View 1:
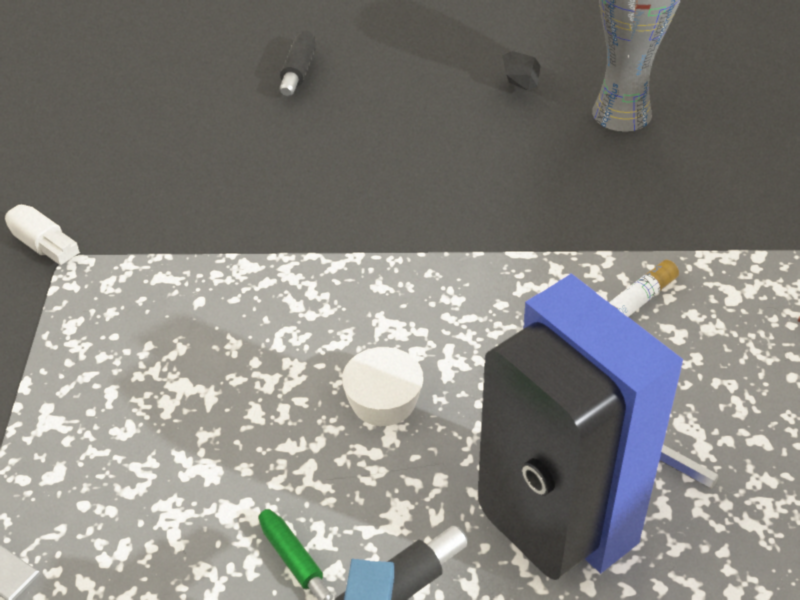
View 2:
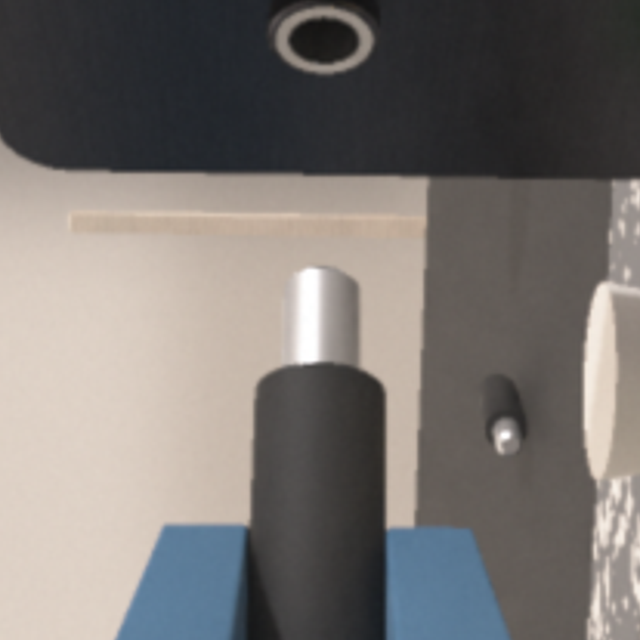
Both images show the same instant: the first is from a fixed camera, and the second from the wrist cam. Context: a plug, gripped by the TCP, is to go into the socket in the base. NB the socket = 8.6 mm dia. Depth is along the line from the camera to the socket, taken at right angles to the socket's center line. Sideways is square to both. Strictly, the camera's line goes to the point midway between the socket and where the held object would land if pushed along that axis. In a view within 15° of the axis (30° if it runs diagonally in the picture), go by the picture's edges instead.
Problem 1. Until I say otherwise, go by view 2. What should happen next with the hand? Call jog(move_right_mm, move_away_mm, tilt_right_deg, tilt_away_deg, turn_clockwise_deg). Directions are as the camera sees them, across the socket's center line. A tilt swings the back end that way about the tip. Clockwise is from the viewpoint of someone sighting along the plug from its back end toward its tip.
jog(-0.3, 0.5, 0, 0, 0)
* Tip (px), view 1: (461, 534)
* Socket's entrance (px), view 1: (533, 480)
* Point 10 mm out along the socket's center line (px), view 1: (512, 495)
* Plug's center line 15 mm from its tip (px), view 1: (426, 559)
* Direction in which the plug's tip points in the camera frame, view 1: [0.78, -0.46, 0.42]
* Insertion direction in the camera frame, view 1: [0.78, -0.46, 0.42]
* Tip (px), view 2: (322, 280)
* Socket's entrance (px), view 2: (324, 40)
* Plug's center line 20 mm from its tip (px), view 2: (319, 445)
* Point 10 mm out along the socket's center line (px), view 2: (322, 109)
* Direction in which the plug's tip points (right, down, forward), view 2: [0.02, -0.90, 0.44]
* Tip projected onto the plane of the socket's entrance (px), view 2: (327, 37)
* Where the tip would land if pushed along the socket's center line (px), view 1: (534, 481)
